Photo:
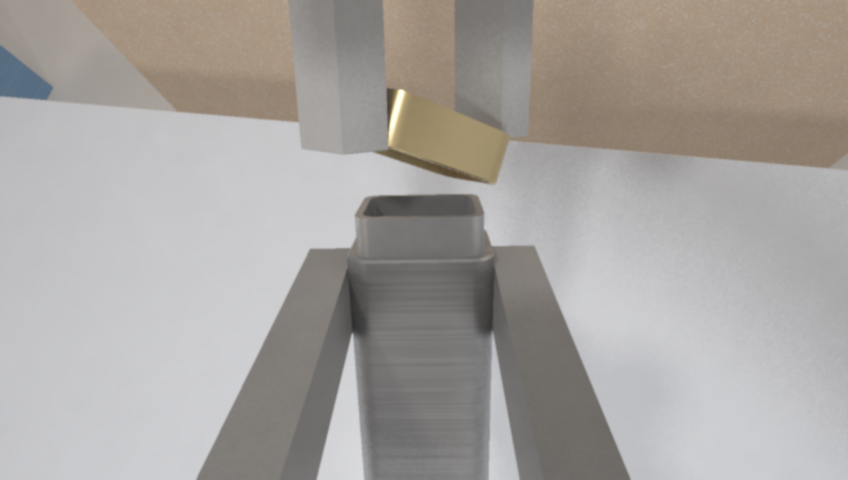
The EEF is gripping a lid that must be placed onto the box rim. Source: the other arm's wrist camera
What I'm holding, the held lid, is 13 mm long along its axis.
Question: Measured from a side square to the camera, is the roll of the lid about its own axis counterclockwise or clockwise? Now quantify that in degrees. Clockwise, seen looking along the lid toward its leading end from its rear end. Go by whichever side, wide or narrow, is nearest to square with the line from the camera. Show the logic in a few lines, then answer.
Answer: Across its leading end, its midline runs from (356, 142) to (474, 182)
Square to the camera, that would run from (353, 143) to (485, 182)
So it's rolled about 26° counterclockwise
Answer: 26 deg counterclockwise

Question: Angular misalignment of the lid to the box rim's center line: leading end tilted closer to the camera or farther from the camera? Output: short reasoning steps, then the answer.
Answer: If it were straight, the lid would be seen about 81° from end-on
It's seen about 95° from end-on
Its rear end leans 95 - 81 = 14° farther from the camera, so its leading end points closer to the camera
Answer: closer

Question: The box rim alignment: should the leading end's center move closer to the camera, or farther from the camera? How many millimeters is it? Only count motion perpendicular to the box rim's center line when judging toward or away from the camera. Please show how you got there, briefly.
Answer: Leading end at (419, 163), box rim at (420, 205)
Gap along the axis ≈ 9.8 mm
Pushed straight on, it lands at (420, 200)
Its miss has a component of 4.7 px farther from the camera
Scale that way ≈ 0.93 px/mm
Offset = 4.7 / 0.93 = 5.1 mm
Answer: 5.1 mm closer

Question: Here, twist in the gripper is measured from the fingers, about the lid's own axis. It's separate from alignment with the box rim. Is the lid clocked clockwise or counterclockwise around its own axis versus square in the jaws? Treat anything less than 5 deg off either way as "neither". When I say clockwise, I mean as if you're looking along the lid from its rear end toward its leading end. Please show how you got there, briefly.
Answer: Across its leading end, its midline runs from (356, 142) to (474, 182)
Square in the fingers, that would run from (365, 143) to (463, 180)
So it's rolled about 15° clockwise
Answer: clockwise

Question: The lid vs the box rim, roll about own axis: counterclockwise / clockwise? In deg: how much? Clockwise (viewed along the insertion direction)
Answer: 27 deg counterclockwise

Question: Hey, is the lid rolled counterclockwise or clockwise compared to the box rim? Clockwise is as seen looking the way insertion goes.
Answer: counterclockwise
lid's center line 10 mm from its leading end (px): (430, 125)
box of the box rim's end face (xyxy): [352, 193, 485, 218]
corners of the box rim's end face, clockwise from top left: (365, 195), (477, 193), (485, 216), (352, 218)
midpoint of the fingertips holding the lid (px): (426, 141)
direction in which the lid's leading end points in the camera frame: [-0.28, 0.96, 0.07]
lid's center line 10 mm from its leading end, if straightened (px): (418, 123)
